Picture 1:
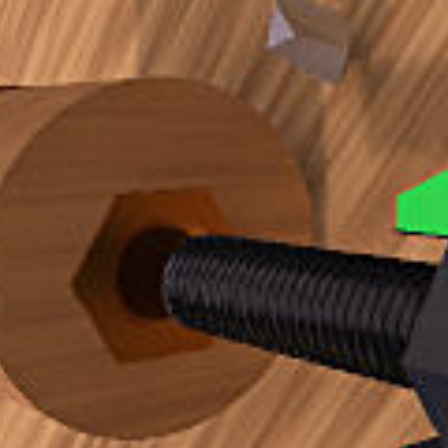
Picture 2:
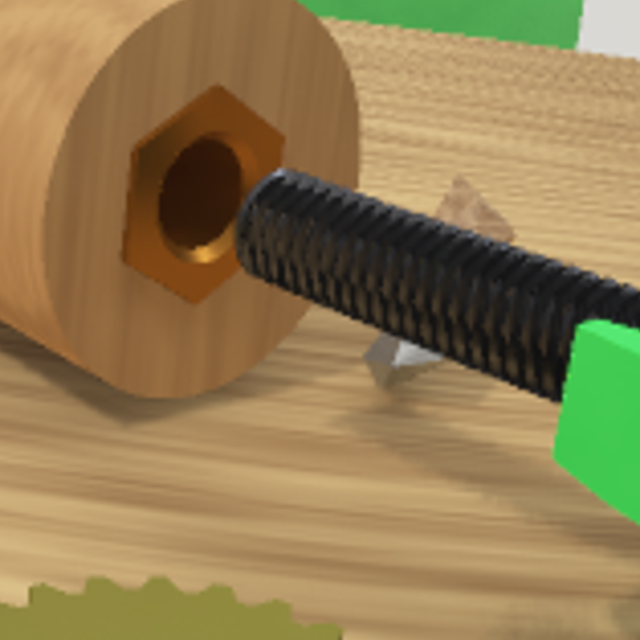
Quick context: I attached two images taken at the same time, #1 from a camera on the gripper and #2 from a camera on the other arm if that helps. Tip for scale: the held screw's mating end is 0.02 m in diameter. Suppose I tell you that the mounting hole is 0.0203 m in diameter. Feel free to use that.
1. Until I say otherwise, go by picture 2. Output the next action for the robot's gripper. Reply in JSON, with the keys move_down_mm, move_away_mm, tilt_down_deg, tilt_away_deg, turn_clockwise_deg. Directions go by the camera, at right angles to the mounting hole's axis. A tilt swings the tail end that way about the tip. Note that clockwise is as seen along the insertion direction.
{"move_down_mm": 0.0, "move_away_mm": -0.1, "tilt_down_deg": 0, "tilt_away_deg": 0, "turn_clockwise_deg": 0}
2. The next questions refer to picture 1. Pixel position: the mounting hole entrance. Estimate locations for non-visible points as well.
(166, 273)
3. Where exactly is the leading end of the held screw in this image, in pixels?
(204, 281)
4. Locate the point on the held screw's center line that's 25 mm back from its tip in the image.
(272, 295)
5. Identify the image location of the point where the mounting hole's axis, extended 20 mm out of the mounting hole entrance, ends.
(213, 283)
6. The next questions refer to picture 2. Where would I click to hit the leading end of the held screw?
(273, 223)
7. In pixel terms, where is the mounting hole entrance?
(209, 197)
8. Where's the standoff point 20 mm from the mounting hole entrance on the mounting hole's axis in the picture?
(288, 229)
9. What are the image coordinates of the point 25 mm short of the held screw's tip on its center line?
(384, 265)
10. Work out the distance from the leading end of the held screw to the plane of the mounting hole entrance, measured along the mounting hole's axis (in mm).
16.4
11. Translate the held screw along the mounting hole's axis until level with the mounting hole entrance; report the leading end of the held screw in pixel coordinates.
(209, 197)
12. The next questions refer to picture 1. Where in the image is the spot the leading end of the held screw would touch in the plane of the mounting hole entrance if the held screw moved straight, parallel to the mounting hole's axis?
(166, 273)
